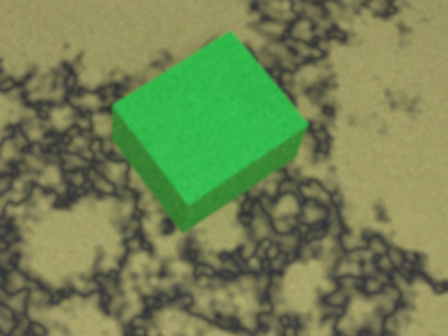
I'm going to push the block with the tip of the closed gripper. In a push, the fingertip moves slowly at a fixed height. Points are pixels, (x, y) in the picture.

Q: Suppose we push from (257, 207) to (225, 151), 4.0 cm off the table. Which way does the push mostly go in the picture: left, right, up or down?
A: up

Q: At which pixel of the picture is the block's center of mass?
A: (206, 131)

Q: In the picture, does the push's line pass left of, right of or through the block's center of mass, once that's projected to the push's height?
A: Through it

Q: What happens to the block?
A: It slides along with almost no turn.
